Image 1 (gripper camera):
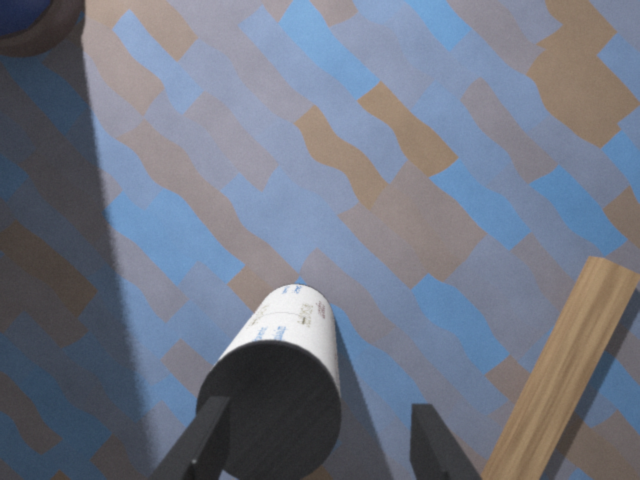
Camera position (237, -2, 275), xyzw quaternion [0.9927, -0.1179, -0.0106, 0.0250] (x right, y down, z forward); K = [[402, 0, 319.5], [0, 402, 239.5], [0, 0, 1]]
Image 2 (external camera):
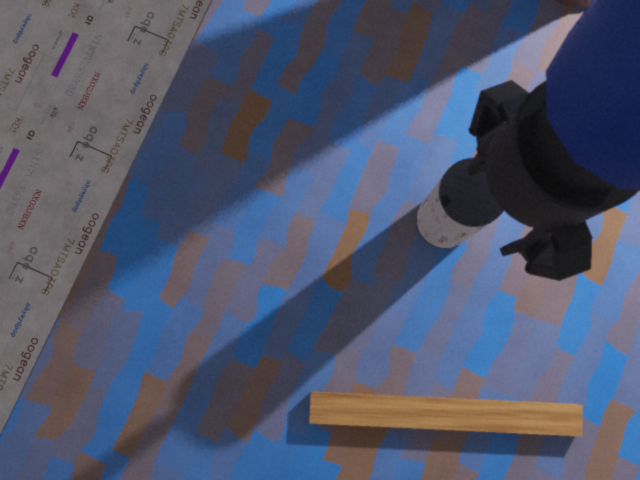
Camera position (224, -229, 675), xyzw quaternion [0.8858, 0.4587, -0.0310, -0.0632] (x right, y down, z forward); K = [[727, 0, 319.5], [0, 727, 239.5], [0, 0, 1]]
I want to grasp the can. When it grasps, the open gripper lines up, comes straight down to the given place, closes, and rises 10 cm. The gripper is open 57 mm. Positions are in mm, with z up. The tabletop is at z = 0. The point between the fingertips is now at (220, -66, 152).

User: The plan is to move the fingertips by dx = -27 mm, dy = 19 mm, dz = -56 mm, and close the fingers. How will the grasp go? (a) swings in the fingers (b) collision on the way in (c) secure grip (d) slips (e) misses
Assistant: b

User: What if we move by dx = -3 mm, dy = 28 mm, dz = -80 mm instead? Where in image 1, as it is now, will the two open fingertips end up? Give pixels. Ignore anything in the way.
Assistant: (247, 294) and (359, 298)

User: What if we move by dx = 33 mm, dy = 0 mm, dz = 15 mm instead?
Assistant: (332, 426) and (538, 433)

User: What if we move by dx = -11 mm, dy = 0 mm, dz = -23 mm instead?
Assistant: (217, 400) and (369, 405)

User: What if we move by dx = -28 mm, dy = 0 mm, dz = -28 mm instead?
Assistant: (177, 403) and (323, 408)

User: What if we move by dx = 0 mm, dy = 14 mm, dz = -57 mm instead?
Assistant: (252, 332) and (377, 336)

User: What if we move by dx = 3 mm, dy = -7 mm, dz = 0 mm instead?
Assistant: (243, 443) and (423, 449)

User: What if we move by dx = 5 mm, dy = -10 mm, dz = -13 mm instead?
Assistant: (259, 431) and (423, 437)
